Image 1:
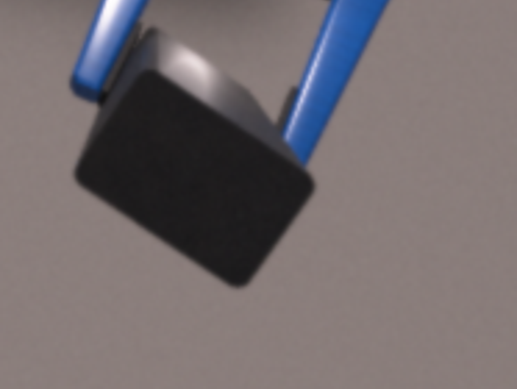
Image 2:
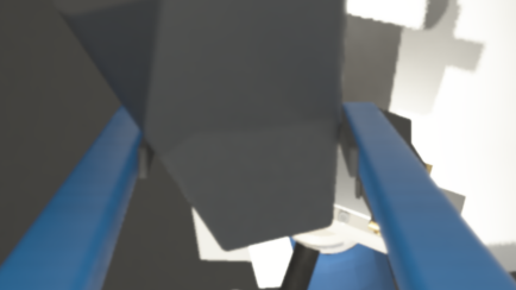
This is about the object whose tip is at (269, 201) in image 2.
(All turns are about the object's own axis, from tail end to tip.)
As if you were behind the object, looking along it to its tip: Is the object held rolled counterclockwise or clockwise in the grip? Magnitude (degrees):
counterclockwise, 12°
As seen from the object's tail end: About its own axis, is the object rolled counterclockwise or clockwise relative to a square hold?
counterclockwise
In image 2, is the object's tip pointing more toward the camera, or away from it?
away
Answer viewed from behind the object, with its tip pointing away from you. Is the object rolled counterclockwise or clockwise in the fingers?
counterclockwise
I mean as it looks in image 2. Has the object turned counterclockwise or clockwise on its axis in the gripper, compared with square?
counterclockwise
